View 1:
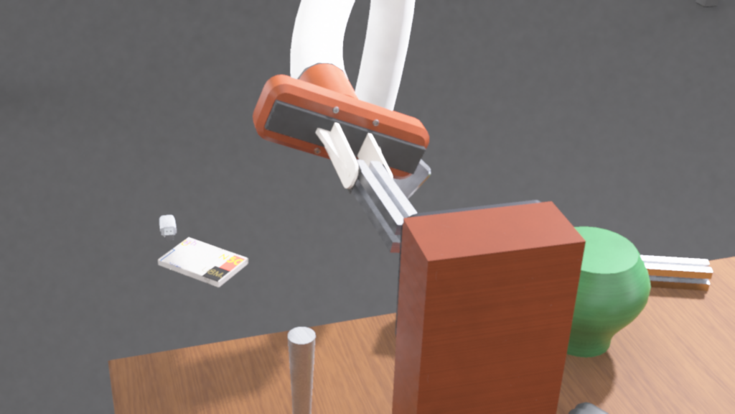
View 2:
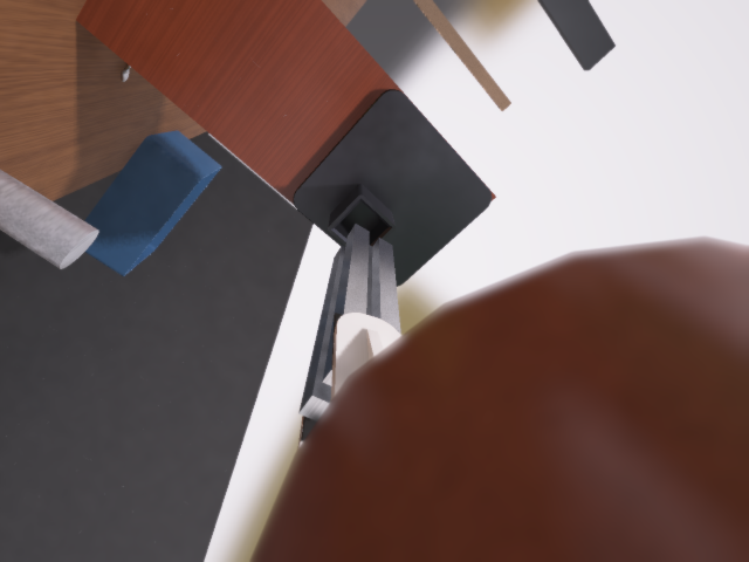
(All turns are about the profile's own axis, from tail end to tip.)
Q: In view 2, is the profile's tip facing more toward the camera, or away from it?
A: away
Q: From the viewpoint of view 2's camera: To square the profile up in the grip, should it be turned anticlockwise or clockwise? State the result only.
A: anticlockwise
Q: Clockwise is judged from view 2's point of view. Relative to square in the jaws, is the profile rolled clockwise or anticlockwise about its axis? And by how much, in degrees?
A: 10.9 degrees clockwise
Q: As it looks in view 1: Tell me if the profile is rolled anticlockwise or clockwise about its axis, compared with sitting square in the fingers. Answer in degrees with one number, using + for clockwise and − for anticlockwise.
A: -10.9
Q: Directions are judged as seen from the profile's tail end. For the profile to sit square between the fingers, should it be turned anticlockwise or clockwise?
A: anticlockwise
